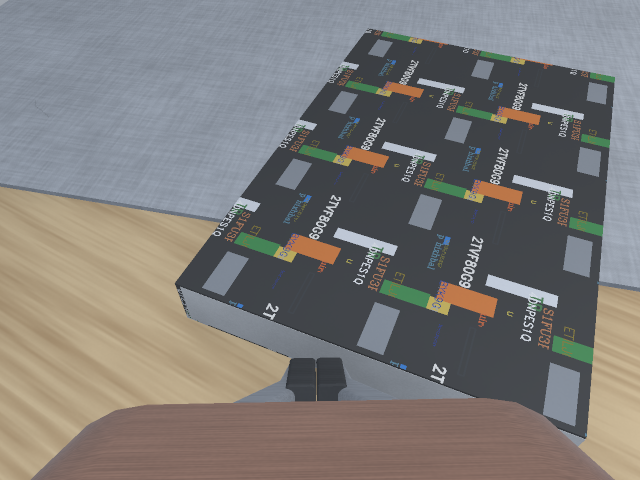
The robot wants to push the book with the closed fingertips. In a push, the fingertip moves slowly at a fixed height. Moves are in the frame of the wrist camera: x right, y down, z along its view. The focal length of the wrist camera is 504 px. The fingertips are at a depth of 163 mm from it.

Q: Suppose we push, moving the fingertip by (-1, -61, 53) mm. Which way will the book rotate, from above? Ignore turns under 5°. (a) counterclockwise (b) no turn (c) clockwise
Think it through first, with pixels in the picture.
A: The push goes from (316, 396) to (313, 214).
In the picture, it goes mostly up.
The center of mass is at (433, 178).
The push's line passes left of the center of mass.
Pushing up, left of the center of mass, turns it clockwise.
Answer: c

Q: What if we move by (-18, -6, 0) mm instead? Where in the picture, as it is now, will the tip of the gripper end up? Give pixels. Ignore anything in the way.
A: (261, 377)

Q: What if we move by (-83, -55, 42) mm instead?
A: (113, 228)
